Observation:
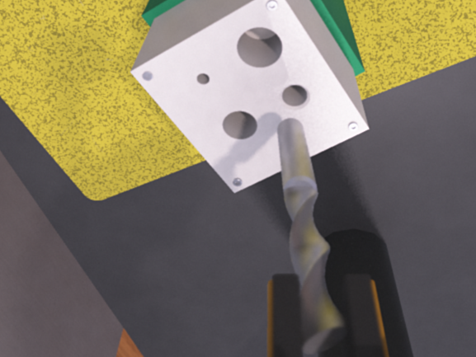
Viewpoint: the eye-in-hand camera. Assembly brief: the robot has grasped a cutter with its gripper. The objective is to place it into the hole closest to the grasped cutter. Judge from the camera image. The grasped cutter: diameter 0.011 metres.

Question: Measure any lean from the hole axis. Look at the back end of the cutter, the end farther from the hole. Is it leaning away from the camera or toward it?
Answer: Toward it

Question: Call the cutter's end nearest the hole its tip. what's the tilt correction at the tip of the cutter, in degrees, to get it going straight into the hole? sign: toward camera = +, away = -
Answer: +12°

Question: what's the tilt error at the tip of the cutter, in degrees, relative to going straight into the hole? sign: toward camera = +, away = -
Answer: -12°

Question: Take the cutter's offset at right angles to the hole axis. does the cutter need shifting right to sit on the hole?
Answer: yes

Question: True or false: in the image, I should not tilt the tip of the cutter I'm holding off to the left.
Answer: True
